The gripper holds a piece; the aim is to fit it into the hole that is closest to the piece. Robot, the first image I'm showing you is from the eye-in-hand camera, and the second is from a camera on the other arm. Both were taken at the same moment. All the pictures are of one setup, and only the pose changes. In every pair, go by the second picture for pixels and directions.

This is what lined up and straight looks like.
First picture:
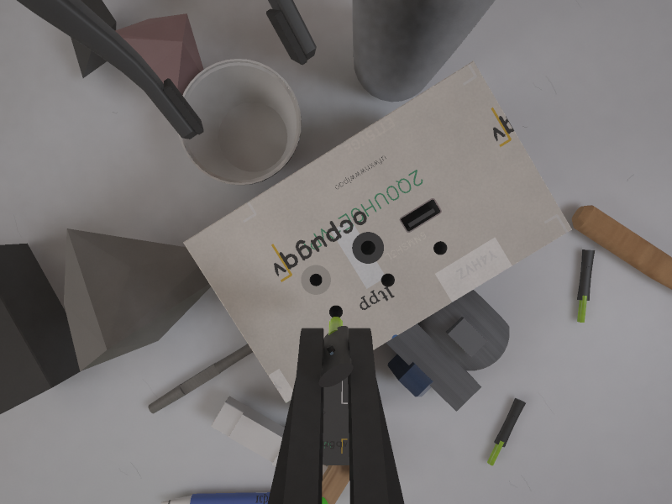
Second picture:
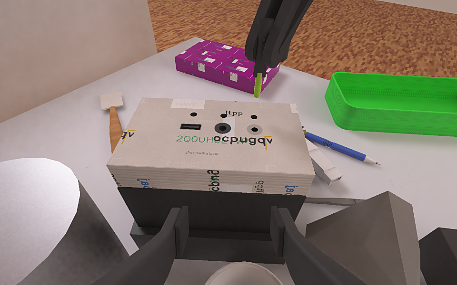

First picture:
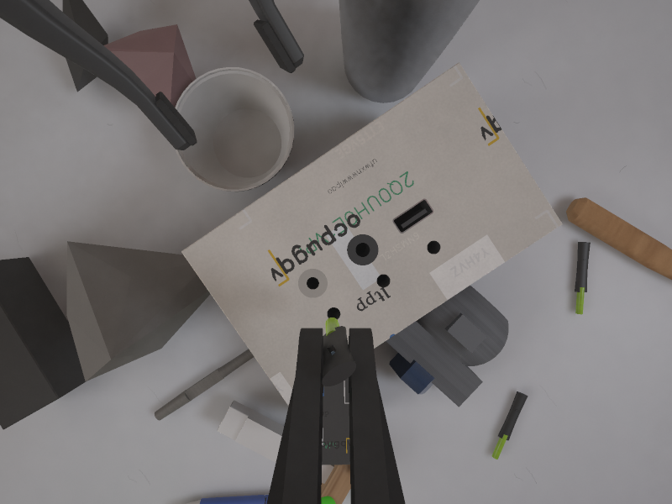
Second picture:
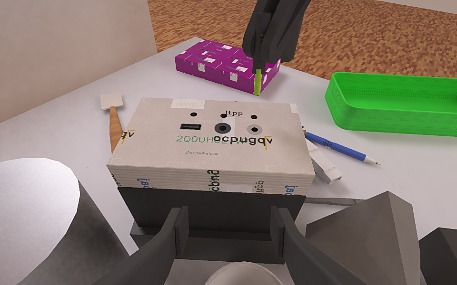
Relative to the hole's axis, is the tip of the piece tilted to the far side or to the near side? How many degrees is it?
1° to the near side
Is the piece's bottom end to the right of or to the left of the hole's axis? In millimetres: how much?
0.1 mm left
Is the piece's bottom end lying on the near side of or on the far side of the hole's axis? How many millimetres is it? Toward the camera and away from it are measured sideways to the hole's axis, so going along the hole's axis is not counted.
1.0 mm to the near side

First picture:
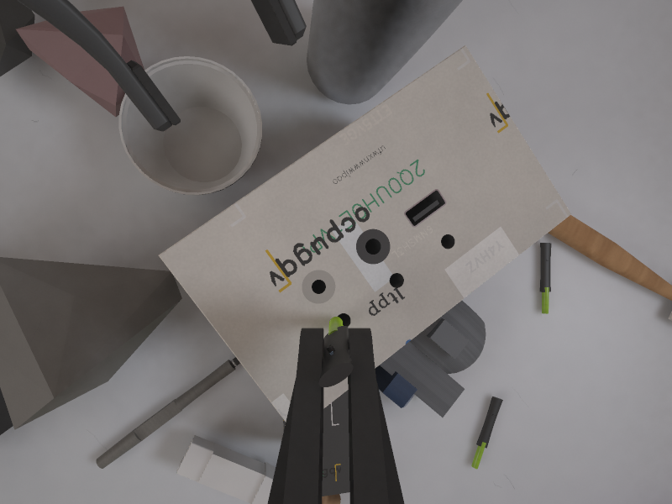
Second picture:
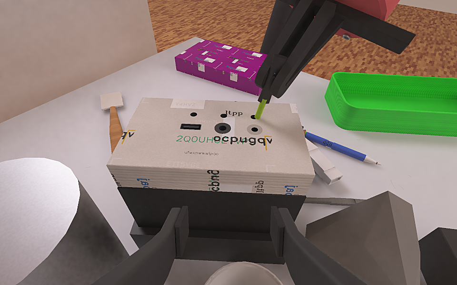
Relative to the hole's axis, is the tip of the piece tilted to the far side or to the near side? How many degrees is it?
2° to the far side
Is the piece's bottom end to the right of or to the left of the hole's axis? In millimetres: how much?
2.2 mm right
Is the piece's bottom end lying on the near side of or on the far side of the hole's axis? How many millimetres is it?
0.6 mm to the near side

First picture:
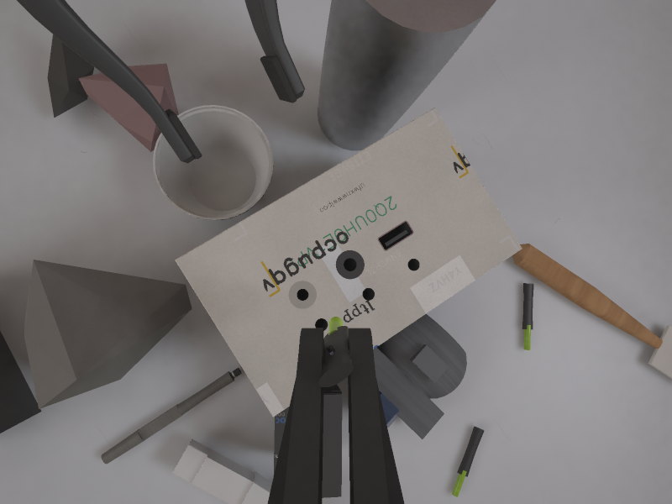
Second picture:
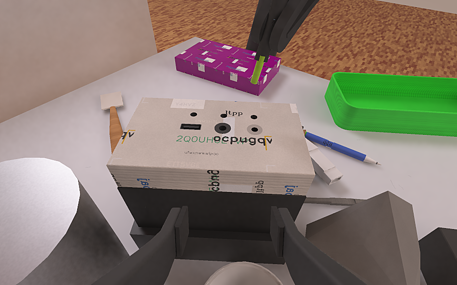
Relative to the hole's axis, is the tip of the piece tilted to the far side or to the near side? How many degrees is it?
4° to the near side
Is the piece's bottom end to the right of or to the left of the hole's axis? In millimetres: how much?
2.6 mm left
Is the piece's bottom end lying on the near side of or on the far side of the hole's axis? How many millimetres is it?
1.8 mm to the near side
